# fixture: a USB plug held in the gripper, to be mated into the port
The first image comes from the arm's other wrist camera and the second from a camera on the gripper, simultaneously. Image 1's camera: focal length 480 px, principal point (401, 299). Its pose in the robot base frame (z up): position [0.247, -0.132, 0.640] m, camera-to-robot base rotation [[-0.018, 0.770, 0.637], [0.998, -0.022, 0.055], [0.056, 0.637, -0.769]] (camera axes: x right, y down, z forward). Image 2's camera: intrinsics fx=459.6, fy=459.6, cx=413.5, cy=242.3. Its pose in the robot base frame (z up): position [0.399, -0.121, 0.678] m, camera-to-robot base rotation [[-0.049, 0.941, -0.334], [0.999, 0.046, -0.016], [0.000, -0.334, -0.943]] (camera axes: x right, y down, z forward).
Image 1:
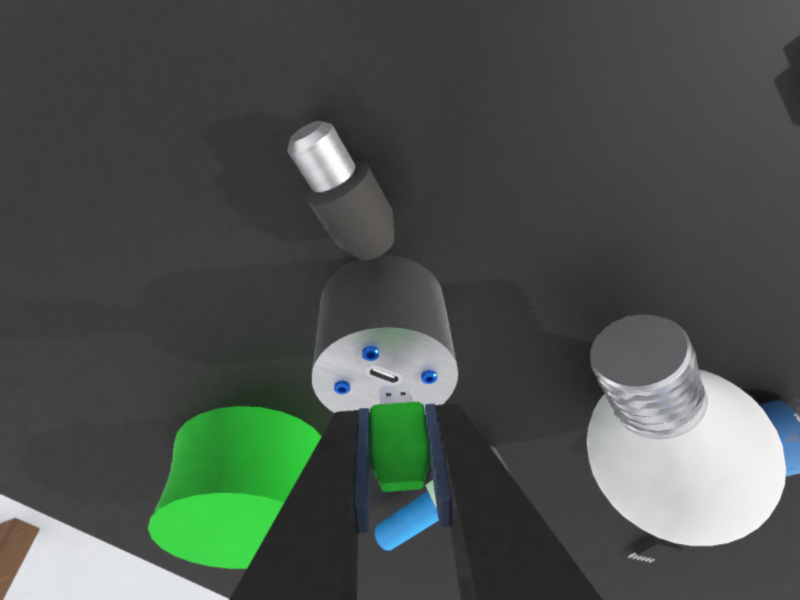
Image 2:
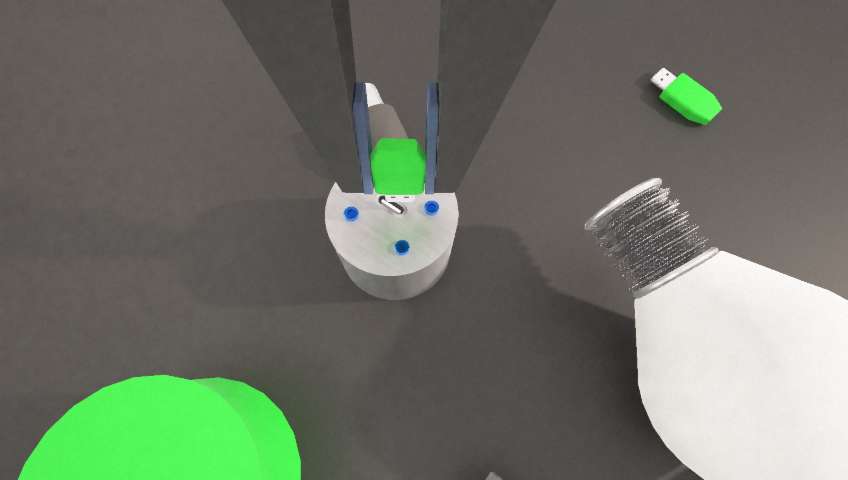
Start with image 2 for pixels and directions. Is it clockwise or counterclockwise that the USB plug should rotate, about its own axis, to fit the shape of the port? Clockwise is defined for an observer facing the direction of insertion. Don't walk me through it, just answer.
Clockwise

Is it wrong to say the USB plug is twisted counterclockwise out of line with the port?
No

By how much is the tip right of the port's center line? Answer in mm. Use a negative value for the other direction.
+2.8

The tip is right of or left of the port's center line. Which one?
Right

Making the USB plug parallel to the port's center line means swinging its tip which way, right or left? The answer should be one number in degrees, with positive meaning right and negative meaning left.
+1
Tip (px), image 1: (395, 387)
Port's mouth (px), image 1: (384, 375)
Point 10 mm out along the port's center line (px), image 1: (385, 406)
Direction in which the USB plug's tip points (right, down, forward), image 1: [-0.06, -0.62, 0.78]
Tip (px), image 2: (400, 198)
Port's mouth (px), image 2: (390, 204)
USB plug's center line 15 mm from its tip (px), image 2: (398, 172)
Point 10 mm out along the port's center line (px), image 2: (389, 189)
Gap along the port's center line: 4.3 mm
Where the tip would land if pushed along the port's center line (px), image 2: (400, 204)
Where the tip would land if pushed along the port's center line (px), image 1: (394, 374)

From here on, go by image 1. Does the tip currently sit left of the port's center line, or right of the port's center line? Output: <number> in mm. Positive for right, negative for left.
+2.8

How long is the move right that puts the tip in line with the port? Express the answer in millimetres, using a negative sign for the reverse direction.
-2.8
